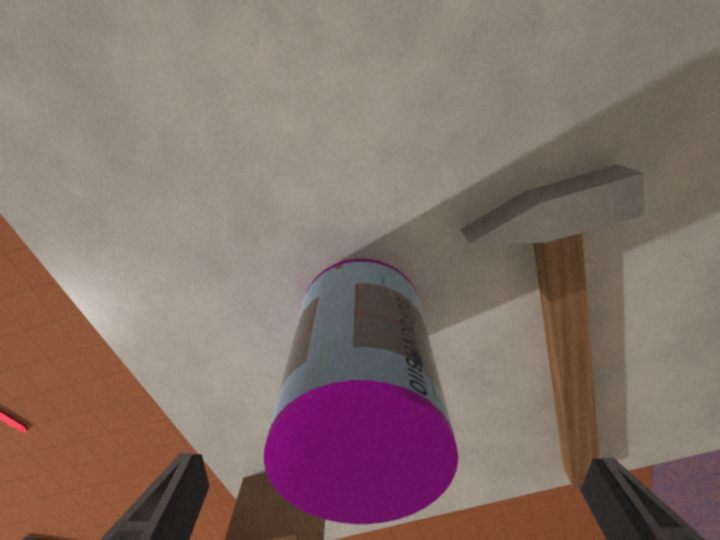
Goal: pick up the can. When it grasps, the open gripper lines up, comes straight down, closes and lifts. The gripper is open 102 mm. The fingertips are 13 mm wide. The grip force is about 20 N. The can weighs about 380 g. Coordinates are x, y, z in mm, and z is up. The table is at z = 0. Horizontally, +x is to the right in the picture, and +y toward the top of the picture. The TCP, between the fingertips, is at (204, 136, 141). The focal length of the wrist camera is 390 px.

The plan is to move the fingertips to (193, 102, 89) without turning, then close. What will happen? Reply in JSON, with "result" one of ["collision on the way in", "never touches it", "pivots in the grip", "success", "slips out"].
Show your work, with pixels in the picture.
Open fingertips: (237, 415) and (476, 417)
Their height above the table: 89 mm
Way in: clear.
The fingers overlap it by 21 mm from their tips.
Width at the pads: 73 mm
Once gripped, the pads press on it head-on.
Weight: about 380 g
Center of mass: (361, 368), 3 mm horizontally from the middle of where it's gripped
The pads can hold that.
Answer: {"result": "success"}

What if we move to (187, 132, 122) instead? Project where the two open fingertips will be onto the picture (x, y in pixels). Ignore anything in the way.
(176, 425) and (497, 429)

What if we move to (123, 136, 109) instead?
(3, 386) and (299, 389)
